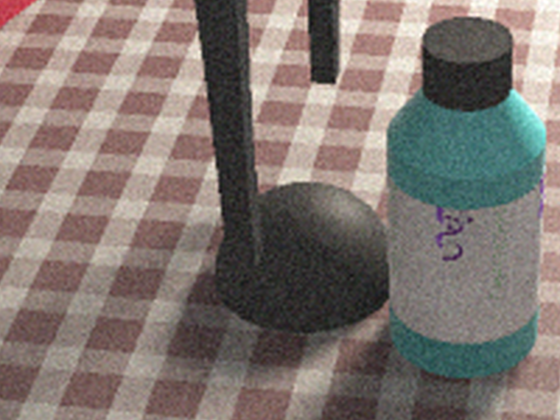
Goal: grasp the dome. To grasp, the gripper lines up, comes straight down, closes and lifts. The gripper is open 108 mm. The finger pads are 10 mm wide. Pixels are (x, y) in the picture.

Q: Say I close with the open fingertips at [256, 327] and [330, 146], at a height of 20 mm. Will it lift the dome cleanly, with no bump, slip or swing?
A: No
